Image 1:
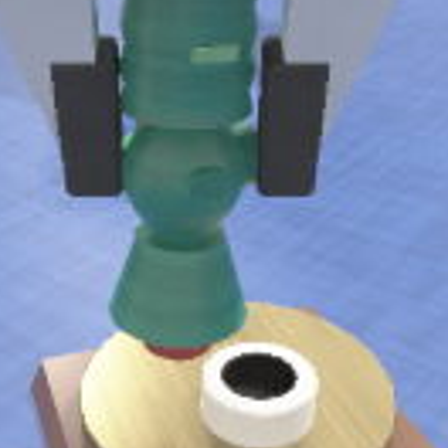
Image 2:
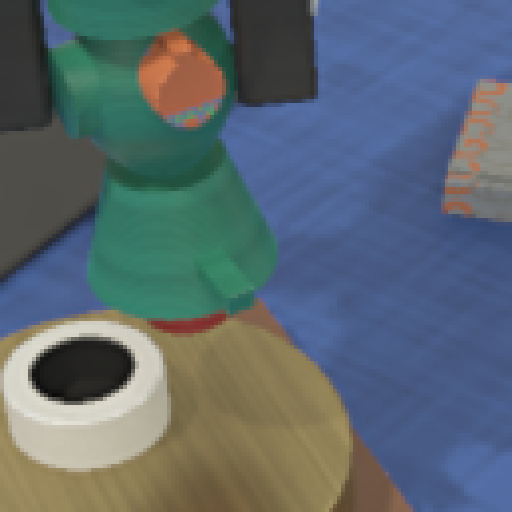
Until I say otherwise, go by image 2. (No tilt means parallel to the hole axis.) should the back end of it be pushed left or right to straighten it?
right
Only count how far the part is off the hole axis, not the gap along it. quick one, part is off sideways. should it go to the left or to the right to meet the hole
to the left
